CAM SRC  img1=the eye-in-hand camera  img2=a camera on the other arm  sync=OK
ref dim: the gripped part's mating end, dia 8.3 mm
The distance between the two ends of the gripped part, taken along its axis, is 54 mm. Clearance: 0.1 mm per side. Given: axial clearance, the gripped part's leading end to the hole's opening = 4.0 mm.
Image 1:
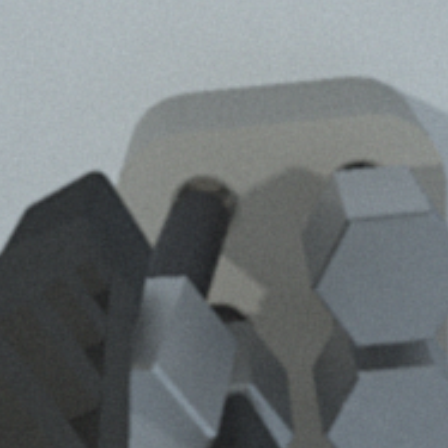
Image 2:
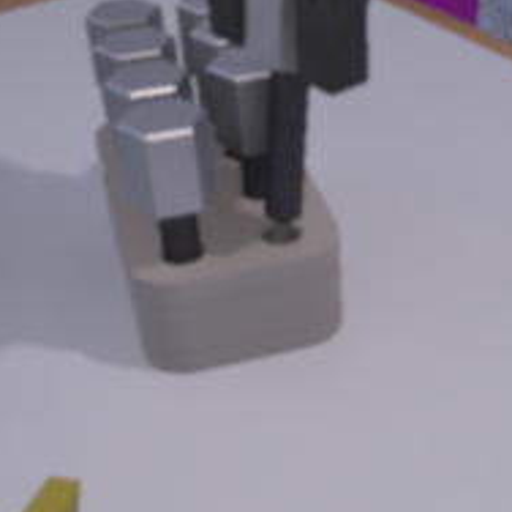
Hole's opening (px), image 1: (205, 209)
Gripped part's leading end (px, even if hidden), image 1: (200, 215)
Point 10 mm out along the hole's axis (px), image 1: (203, 233)
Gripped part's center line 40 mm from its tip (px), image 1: (145, 365)
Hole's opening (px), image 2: (281, 232)
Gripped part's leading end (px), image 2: (282, 217)
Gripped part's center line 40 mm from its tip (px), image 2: (291, 35)
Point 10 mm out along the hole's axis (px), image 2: (277, 192)
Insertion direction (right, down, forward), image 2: [0.02, 0.81, 0.59]
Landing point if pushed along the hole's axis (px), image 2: (283, 233)
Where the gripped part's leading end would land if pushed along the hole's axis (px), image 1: (201, 206)
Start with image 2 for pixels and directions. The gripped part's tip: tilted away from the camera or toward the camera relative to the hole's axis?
Toward
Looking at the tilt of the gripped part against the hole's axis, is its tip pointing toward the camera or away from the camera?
Toward
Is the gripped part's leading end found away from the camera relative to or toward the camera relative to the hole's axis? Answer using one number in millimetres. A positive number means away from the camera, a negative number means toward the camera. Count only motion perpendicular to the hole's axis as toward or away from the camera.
-0.4
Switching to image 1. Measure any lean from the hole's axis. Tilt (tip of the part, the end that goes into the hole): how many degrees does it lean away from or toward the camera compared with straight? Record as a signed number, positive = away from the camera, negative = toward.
-4°
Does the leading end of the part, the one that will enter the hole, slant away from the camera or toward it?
toward
